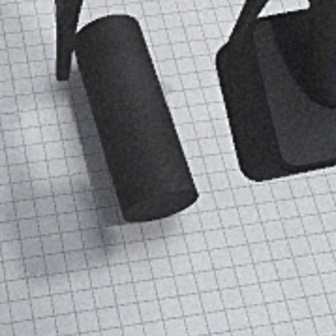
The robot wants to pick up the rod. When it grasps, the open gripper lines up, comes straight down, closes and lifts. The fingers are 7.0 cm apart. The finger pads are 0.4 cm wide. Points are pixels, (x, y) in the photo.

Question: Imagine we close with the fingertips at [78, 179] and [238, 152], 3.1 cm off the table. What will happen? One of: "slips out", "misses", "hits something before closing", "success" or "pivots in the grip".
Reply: slips out
